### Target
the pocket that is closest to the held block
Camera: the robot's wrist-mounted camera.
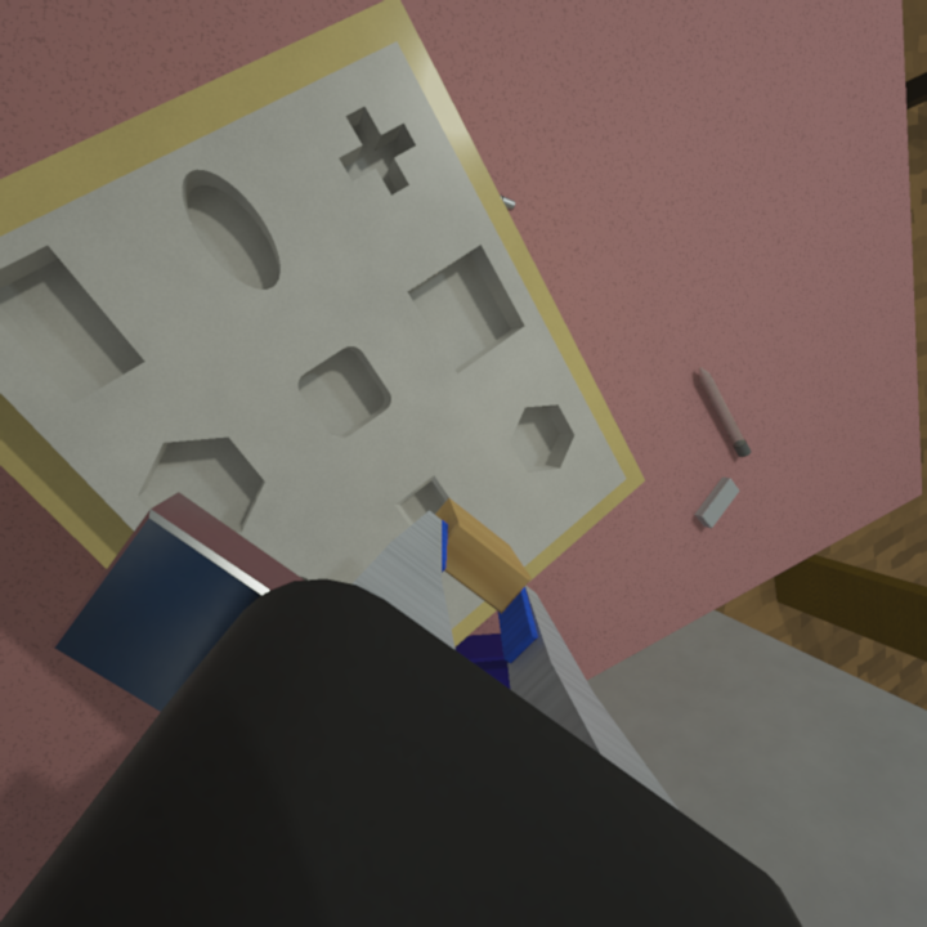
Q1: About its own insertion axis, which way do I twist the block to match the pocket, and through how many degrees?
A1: Clockwise, through 17 degrees.
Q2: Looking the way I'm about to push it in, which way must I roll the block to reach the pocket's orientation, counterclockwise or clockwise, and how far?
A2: Clockwise, 17°.
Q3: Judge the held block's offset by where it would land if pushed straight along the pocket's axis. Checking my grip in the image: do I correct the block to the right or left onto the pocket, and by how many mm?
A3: Left, 0.8 mm
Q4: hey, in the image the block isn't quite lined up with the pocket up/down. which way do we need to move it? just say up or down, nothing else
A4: down
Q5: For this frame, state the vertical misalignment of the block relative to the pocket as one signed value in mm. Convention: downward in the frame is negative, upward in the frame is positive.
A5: +1.6 mm
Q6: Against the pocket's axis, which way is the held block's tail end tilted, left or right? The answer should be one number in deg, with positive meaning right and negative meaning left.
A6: -15
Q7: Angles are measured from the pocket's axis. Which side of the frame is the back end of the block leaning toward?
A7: Left
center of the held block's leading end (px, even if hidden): (467, 536)
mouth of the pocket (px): (437, 522)
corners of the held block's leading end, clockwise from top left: (449, 500), (506, 544), (484, 571), (426, 527)
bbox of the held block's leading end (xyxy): [426, 500, 506, 571]
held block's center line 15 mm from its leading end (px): (474, 553)
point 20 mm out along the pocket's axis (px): (459, 537)
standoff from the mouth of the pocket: 24.3 mm
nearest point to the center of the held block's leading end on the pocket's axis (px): (464, 541)
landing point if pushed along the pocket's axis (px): (439, 517)
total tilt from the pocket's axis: 15 deg
